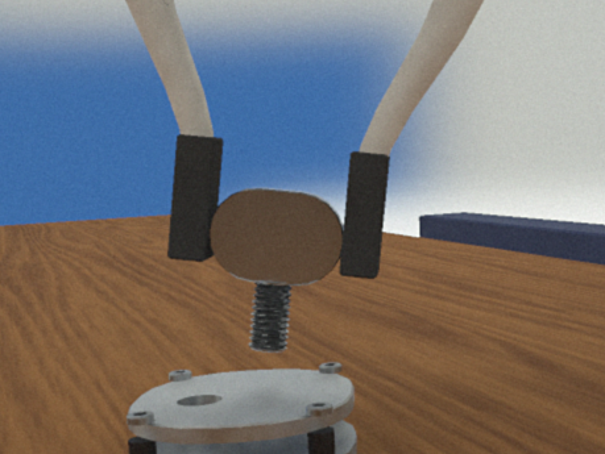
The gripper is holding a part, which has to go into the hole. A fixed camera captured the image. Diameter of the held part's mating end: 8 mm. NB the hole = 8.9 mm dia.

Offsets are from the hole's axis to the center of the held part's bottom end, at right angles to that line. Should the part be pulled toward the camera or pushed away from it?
pulled
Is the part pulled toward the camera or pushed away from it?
pushed
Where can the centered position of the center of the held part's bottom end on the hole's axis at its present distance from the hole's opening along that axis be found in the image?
[197, 360]
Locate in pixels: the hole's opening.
[199, 400]
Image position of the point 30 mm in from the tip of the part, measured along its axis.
[280, 203]
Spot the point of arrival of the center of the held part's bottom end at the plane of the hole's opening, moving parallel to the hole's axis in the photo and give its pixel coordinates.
[269, 386]
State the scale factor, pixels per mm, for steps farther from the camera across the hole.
1.2
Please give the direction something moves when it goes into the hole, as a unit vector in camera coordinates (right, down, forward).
[0.04, 1.00, 0.08]
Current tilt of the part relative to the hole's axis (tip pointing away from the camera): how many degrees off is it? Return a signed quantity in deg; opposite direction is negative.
1.8
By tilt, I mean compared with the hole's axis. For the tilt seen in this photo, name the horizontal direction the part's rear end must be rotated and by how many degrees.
Left, 8.0°
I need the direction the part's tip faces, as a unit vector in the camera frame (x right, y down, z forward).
[-0.10, 0.99, 0.08]
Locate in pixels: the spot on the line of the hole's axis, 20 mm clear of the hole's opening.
[193, 300]
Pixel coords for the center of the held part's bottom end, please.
[267, 348]
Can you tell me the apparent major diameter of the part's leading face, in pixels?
38 px
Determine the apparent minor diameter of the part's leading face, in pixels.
8 px
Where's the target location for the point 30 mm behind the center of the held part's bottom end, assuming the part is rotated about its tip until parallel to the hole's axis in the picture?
[259, 203]
